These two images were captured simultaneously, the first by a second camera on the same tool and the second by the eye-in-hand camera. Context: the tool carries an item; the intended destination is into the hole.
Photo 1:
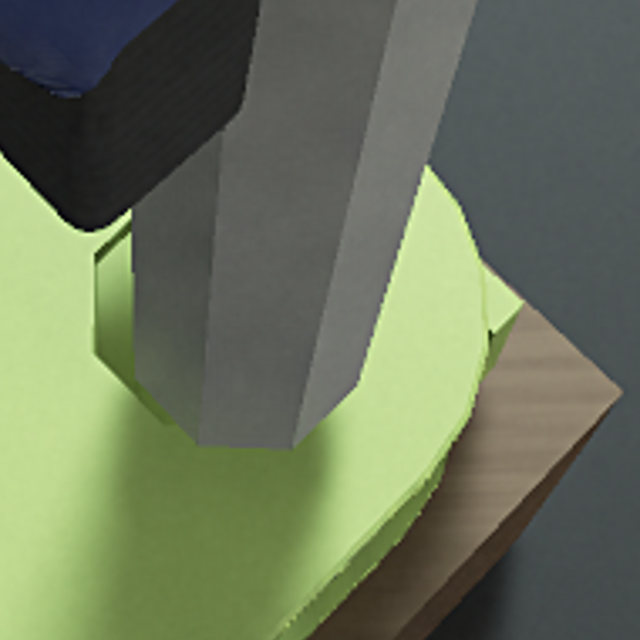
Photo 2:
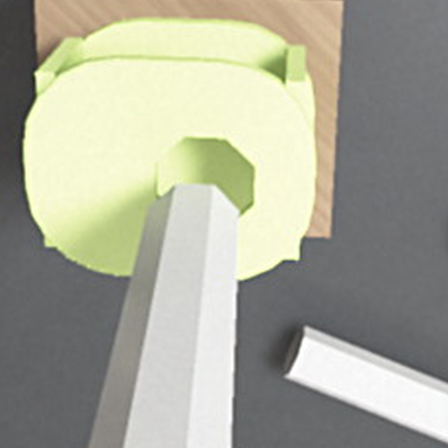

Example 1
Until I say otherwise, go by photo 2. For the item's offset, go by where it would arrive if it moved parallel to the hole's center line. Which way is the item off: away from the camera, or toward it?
away
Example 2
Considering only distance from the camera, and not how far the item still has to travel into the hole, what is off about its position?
It is too far from the camera
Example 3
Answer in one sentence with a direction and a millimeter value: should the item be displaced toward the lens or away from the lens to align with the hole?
It should be displaced 4.3 mm toward the lens.
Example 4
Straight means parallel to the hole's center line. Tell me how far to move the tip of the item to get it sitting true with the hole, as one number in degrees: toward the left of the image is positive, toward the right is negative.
-3°
